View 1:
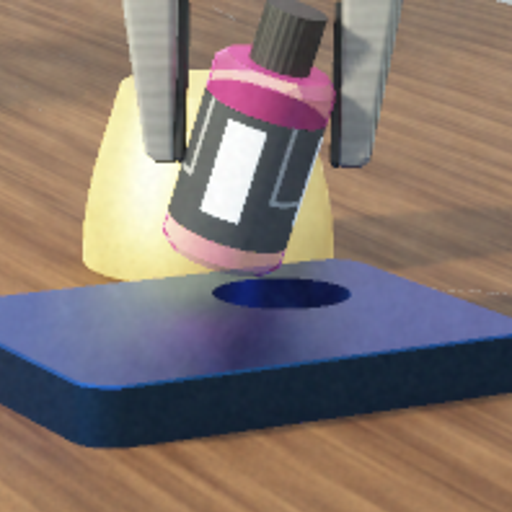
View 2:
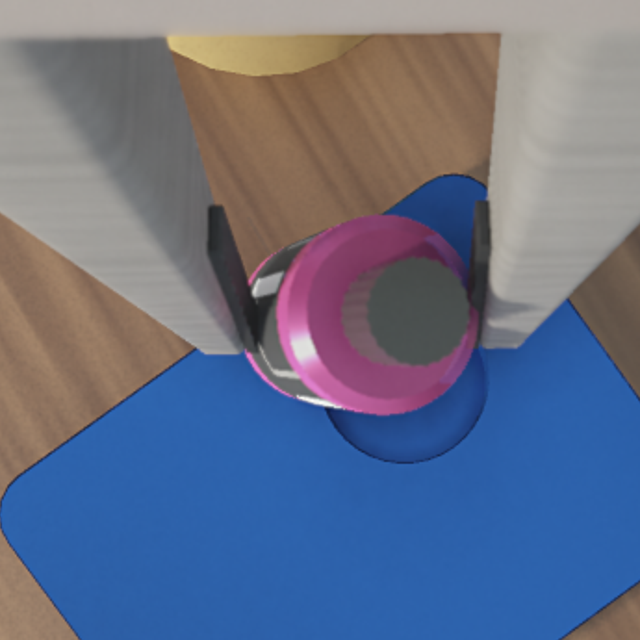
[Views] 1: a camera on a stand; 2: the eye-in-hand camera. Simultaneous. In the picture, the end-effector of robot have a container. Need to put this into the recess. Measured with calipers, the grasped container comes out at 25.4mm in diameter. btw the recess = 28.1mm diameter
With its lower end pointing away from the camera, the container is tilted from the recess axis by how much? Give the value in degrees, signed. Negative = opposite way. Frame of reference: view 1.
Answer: 6
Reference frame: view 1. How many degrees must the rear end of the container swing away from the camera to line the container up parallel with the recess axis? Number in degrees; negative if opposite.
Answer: 6
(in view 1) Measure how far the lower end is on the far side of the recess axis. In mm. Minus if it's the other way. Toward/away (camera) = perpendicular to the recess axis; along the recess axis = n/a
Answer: 10.2
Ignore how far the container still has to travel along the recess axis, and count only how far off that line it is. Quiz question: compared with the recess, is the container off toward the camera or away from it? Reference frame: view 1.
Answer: Away from it
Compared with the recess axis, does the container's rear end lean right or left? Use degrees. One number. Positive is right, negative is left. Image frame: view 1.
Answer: 17
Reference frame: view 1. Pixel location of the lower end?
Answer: (218, 254)
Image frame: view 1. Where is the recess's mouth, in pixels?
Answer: (281, 293)
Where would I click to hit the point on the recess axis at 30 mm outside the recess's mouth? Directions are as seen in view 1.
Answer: (283, 145)
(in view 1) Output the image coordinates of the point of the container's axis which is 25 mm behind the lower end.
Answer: (255, 141)
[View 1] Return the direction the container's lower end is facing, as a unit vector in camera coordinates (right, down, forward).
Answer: [-0.30, 0.86, 0.40]
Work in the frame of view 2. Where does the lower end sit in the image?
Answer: (316, 321)
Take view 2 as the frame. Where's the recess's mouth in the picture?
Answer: (404, 378)
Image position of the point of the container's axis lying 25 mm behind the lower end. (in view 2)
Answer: (357, 317)
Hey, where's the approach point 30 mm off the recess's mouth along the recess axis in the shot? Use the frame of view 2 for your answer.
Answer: (403, 368)
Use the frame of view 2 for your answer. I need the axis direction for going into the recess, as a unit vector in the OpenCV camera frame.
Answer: [-0.04, -0.01, 1.00]
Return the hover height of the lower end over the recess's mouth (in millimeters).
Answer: 5.5
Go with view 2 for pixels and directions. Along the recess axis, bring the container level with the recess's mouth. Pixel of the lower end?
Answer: (319, 325)
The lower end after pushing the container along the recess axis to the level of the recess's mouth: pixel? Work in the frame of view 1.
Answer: (218, 281)
